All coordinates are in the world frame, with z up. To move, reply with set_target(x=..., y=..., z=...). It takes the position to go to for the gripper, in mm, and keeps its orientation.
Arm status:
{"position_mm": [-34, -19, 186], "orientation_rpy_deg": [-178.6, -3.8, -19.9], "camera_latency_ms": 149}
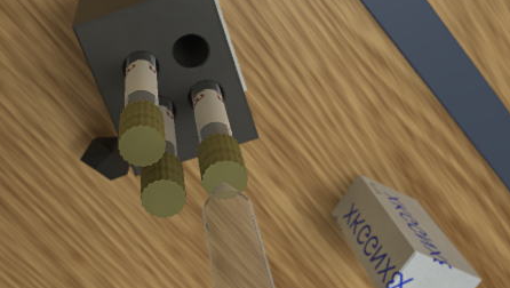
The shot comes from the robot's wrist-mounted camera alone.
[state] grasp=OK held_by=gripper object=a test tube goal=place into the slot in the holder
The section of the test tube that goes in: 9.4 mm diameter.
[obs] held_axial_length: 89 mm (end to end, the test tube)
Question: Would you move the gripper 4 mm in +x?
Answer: set_target(x=-30, y=-19, z=186)
